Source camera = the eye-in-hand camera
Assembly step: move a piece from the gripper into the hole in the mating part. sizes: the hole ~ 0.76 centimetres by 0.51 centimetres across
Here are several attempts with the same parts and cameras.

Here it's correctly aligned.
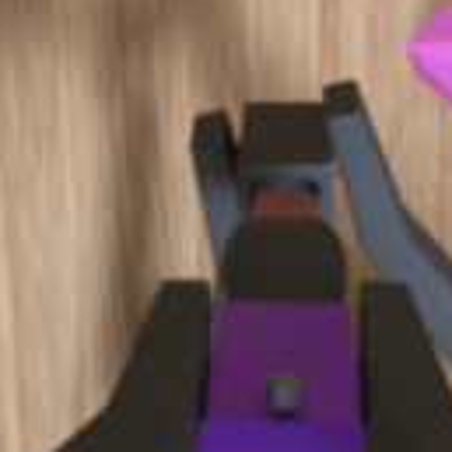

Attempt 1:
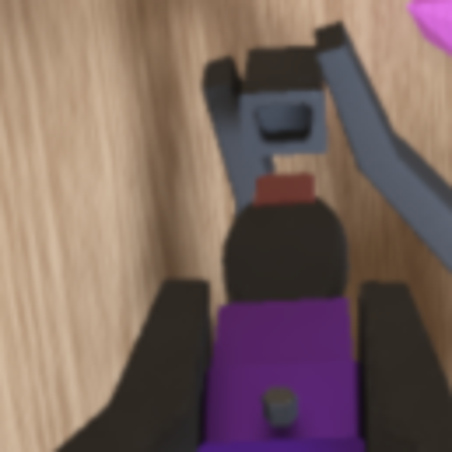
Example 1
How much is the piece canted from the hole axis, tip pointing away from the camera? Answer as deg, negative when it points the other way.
-5
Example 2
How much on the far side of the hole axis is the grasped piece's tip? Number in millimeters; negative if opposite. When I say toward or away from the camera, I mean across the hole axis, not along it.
-1
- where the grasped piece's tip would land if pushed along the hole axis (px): x=289, y=114

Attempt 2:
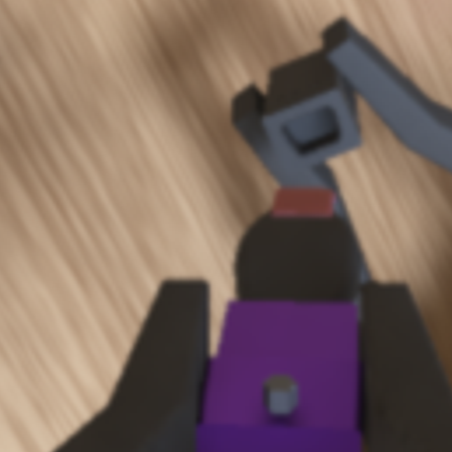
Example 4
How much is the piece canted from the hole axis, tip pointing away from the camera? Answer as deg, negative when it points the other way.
-1
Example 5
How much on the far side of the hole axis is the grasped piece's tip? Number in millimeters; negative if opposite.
-2
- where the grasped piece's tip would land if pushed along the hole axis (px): x=305, y=120

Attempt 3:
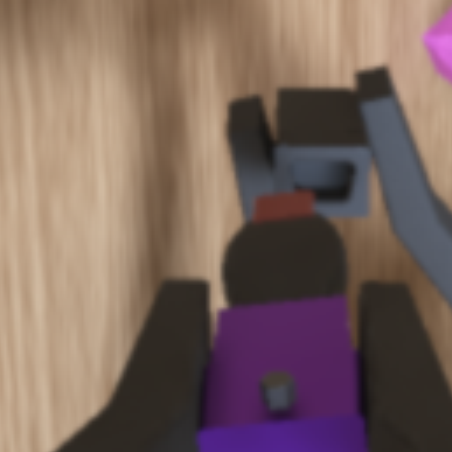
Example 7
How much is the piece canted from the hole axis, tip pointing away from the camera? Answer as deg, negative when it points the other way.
0
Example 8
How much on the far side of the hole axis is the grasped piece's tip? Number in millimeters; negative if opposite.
0
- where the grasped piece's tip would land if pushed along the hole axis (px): x=285, y=185

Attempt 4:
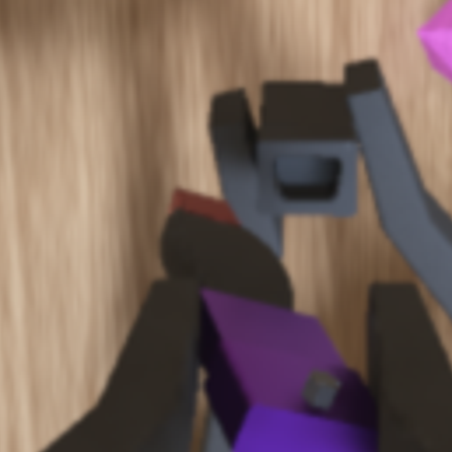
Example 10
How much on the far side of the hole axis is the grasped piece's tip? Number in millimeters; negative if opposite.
4
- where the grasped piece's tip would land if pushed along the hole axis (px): x=194, y=203

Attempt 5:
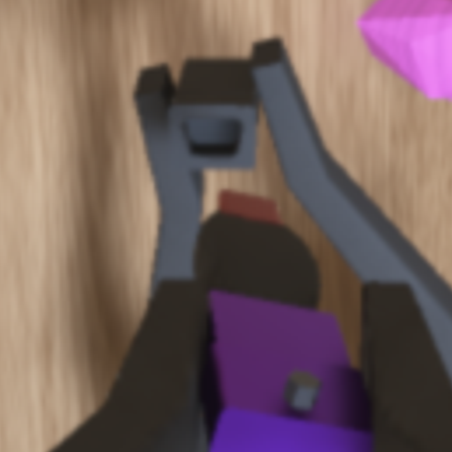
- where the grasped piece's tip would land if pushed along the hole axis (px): x=249, y=138

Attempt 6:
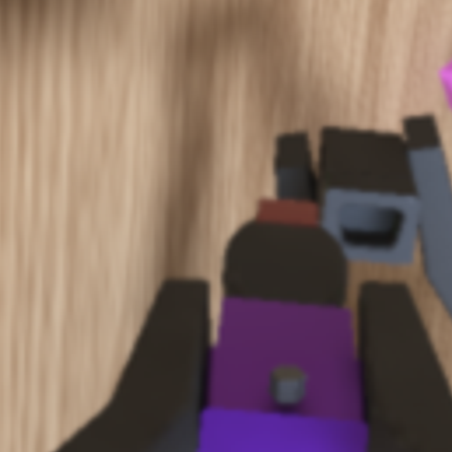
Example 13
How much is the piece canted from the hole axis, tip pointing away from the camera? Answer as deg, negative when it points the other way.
2
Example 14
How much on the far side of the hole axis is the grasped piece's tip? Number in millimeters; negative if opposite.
-6
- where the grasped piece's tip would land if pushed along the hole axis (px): x=285, y=188

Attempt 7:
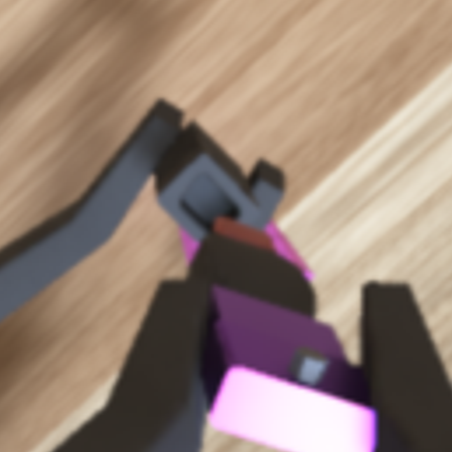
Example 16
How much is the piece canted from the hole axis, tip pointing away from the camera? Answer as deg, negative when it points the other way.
0
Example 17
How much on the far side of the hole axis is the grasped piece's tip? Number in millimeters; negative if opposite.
-1
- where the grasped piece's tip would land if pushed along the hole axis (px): x=222, y=192
